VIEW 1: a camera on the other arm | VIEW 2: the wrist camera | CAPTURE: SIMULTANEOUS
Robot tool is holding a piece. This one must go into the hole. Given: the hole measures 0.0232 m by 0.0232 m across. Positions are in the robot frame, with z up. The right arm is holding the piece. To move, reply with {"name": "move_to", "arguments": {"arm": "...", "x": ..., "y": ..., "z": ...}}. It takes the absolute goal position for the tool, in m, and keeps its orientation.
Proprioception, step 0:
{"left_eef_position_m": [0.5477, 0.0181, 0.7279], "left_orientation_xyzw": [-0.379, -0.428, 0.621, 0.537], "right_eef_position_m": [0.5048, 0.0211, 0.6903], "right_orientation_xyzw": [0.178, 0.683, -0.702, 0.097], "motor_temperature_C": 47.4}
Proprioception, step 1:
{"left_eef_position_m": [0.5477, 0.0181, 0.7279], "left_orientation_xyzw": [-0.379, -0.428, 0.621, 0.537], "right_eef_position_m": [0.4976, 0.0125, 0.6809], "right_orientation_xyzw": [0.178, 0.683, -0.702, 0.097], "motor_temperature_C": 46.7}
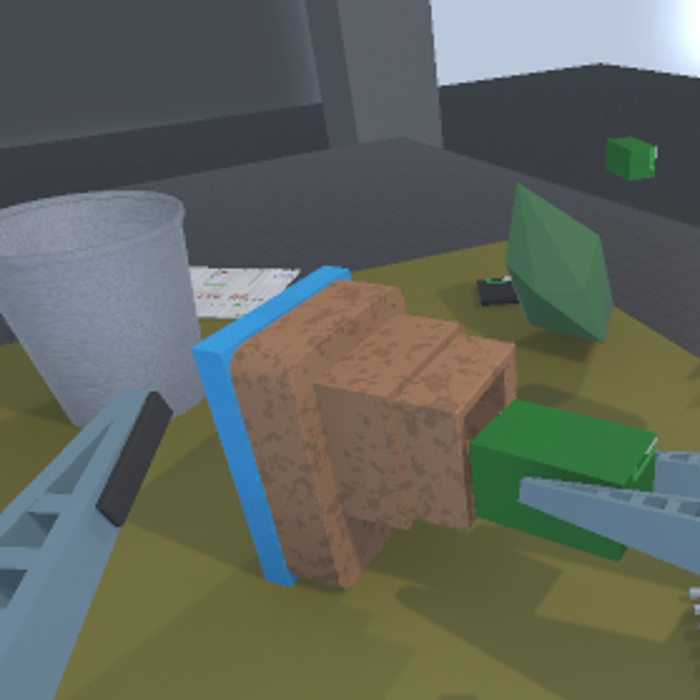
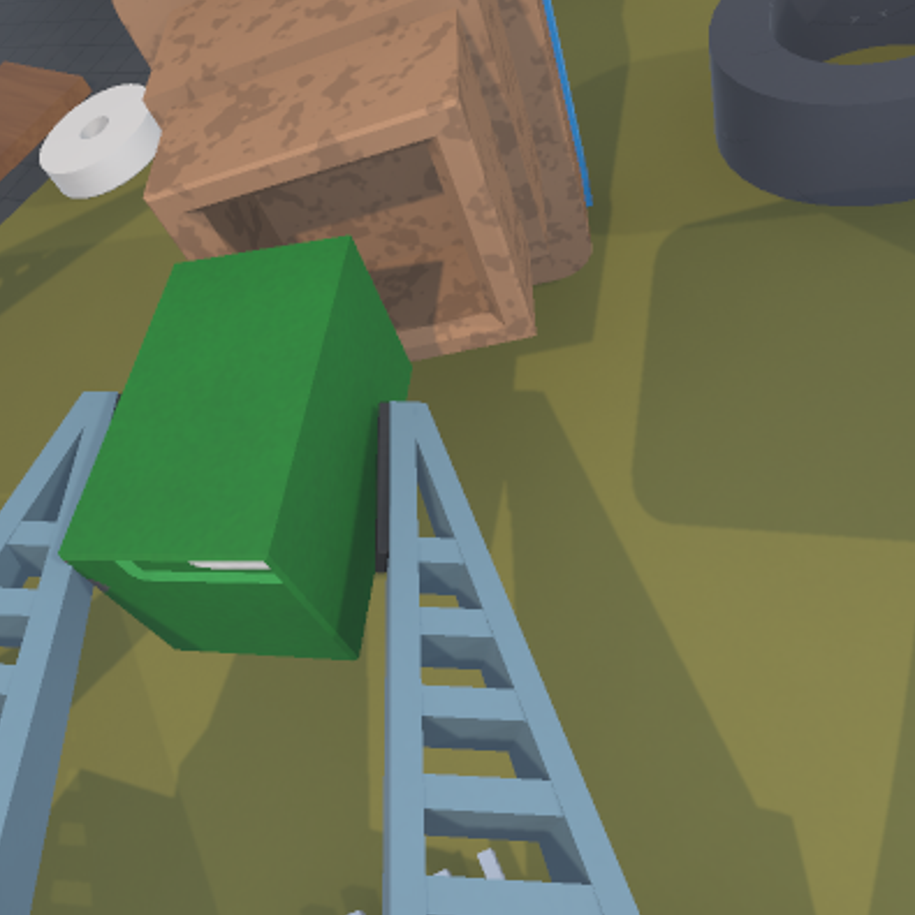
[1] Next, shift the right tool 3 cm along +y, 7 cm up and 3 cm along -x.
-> {"name": "move_to", "arguments": {"arm": "right", "x": 0.4676, "y": 0.0425, "z": 0.7509}}
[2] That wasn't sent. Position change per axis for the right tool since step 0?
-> [-0.0072, -0.0086, -0.0094]
